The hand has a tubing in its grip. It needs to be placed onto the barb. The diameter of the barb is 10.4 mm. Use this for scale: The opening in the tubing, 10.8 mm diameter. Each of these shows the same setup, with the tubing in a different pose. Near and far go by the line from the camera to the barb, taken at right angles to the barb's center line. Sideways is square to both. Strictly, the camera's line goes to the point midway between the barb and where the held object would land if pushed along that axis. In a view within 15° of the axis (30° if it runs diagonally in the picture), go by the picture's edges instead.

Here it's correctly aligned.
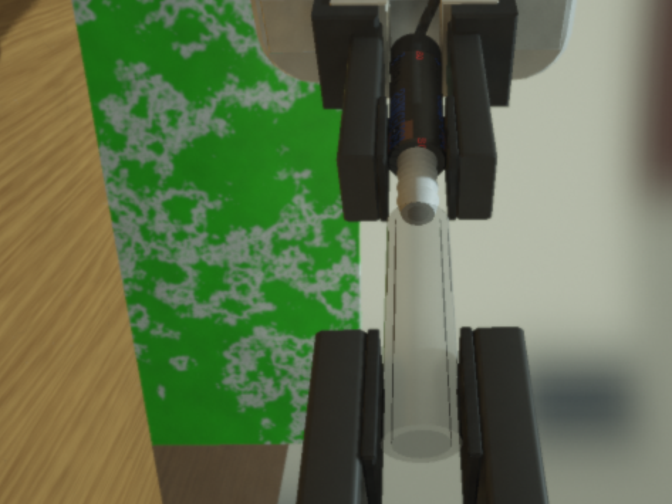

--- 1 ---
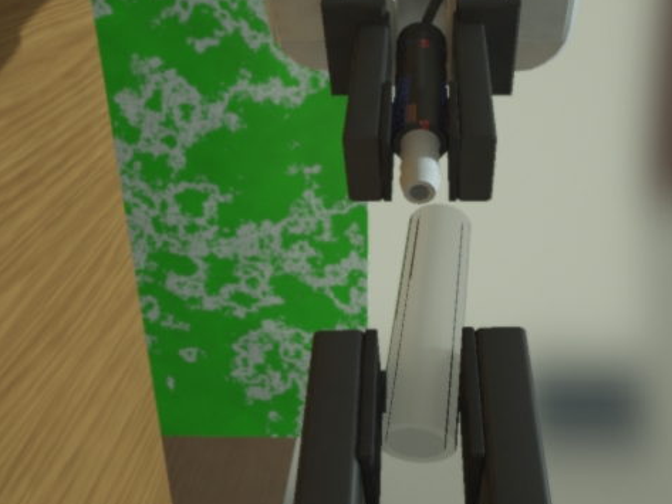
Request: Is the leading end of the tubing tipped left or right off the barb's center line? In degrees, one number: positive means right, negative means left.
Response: +5

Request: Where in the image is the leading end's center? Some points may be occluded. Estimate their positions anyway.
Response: [439, 225]

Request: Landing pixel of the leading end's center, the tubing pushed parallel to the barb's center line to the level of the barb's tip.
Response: [439, 192]

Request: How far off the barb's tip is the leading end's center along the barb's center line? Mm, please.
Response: 11 mm

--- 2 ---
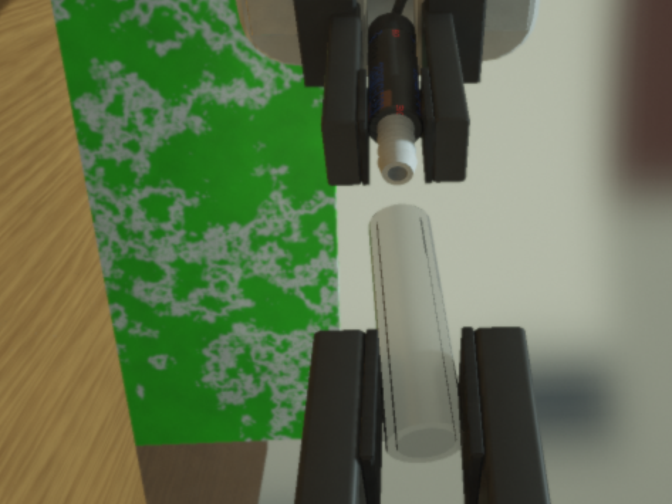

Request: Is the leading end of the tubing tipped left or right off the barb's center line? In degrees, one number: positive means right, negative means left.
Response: -3

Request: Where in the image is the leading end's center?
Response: [399, 225]

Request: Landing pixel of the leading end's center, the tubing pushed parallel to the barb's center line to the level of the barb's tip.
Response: [397, 169]

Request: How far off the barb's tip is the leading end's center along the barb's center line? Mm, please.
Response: 19 mm

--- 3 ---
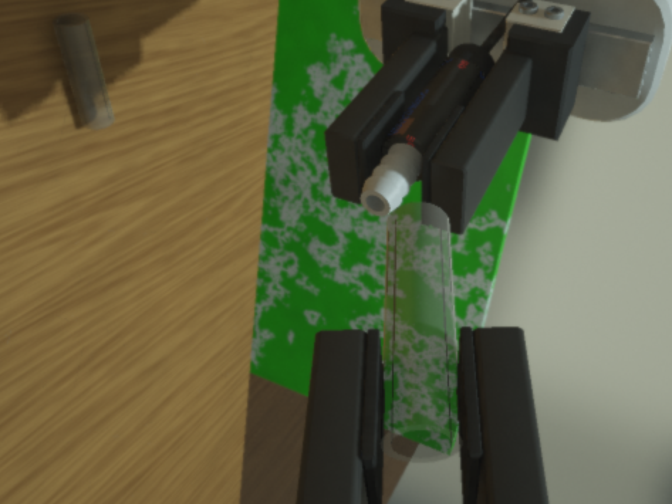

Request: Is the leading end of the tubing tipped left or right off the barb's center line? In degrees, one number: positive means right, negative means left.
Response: -23

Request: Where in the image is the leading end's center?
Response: [418, 223]

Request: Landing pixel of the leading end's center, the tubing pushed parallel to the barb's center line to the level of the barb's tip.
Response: [423, 214]

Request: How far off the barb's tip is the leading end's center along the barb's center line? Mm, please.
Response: 3 mm

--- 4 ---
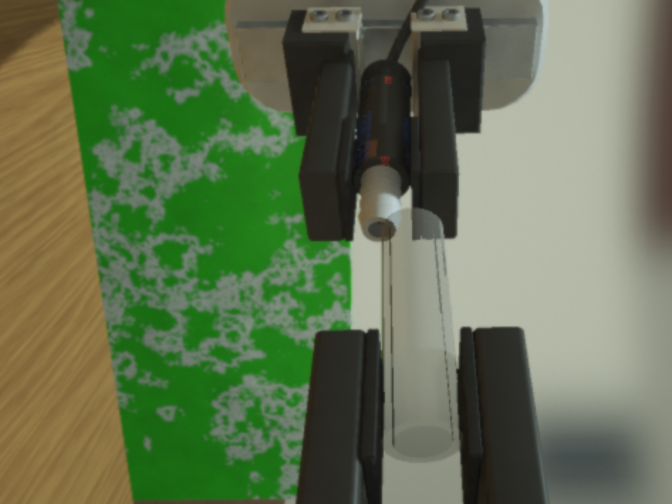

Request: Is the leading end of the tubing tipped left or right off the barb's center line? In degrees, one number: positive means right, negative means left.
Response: -2

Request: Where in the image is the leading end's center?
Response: [412, 229]

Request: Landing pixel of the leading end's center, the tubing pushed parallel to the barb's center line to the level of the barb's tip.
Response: [412, 228]

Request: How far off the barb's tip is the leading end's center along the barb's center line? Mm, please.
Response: 0 mm

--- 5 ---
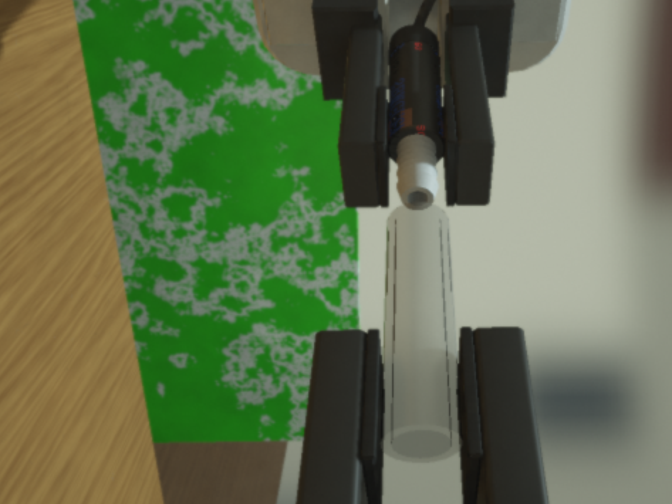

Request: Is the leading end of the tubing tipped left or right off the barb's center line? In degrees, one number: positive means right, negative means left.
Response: 0

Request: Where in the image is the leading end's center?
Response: [418, 223]

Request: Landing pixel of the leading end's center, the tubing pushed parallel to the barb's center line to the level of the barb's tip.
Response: [417, 198]

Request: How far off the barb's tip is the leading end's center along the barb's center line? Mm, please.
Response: 8 mm

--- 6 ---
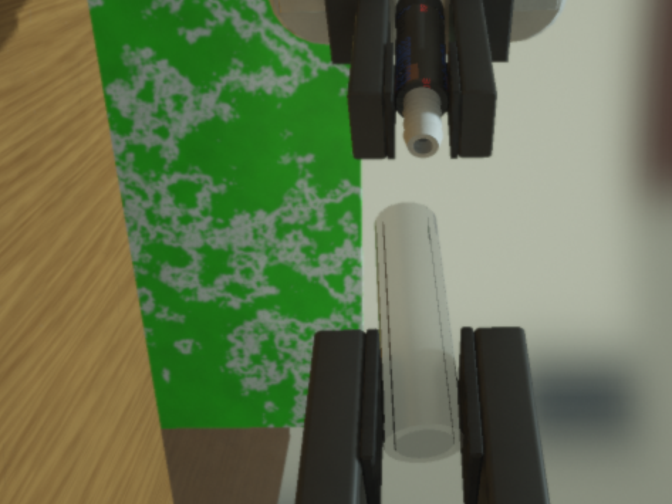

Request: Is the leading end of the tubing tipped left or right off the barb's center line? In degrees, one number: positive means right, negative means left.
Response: -4

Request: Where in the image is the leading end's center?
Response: [405, 223]

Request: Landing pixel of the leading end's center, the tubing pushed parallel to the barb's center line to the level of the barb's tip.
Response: [405, 158]

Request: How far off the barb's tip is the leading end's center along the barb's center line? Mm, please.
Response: 23 mm

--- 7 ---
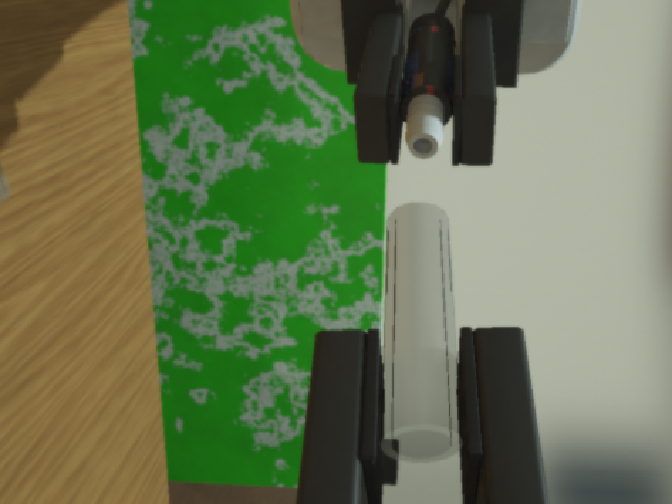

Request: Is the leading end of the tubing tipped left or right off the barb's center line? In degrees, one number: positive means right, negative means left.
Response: -4

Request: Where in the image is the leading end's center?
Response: [418, 223]

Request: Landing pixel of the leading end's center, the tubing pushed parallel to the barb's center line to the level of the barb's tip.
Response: [423, 155]

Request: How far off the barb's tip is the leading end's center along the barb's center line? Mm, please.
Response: 28 mm
